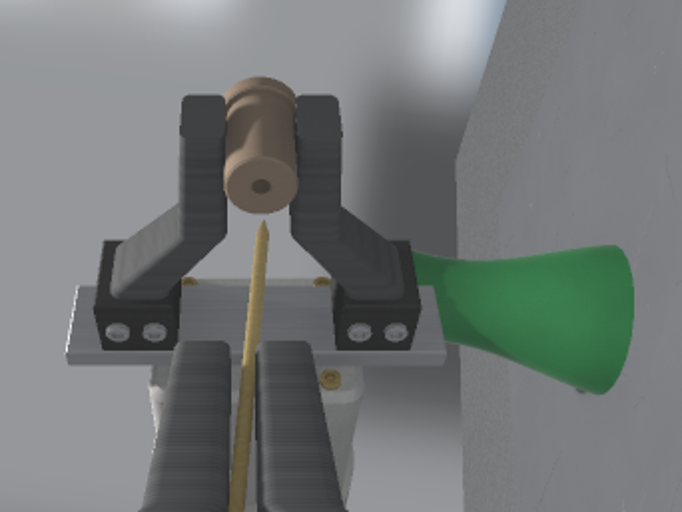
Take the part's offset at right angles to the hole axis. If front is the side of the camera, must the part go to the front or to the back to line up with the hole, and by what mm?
To the front, 2.6 mm.
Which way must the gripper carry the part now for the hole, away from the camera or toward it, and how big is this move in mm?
Toward the camera, 2.6 mm.
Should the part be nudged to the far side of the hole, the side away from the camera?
No
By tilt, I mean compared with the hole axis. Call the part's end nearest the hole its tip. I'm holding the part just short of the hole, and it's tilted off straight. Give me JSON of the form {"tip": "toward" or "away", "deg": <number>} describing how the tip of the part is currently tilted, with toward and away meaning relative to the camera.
{"tip": "toward", "deg": 2}
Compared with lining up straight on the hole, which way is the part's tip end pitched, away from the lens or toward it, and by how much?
Toward the lens, 2°
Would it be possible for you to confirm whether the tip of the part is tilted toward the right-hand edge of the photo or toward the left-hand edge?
It is tilted toward the right-hand edge.
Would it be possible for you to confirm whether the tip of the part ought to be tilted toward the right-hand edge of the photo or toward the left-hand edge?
It ought to be tilted toward the left-hand edge.
